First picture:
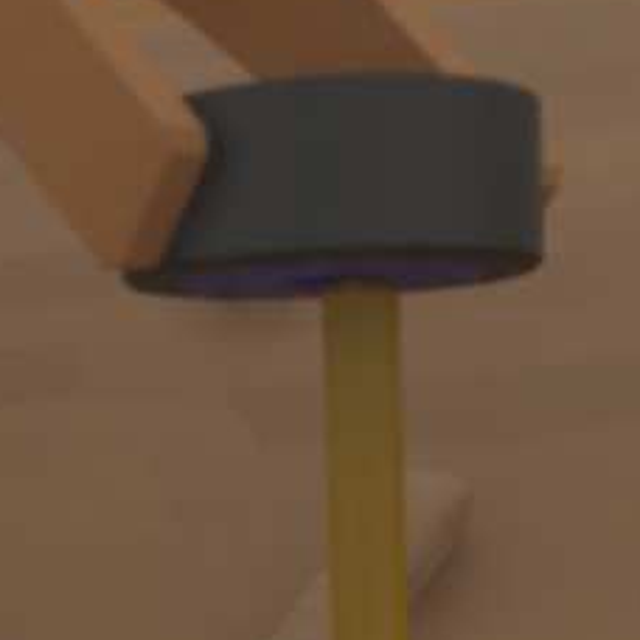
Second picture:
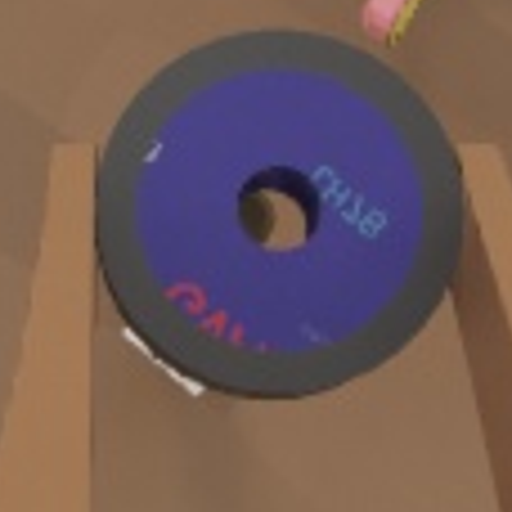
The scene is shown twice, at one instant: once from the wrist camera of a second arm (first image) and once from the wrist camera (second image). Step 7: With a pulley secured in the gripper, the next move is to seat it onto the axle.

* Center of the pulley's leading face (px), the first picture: [328, 280]
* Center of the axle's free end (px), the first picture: [359, 282]
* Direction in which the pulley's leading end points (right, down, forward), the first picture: [0.03, 1.00, 0.02]
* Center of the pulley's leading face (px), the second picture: [267, 229]
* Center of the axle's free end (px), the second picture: [245, 215]
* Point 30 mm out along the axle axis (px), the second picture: [266, 170]
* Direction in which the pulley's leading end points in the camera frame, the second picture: [0.00, 0.17, 0.98]
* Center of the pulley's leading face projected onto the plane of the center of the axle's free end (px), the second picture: [266, 229]
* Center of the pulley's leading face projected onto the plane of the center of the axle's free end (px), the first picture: [328, 283]
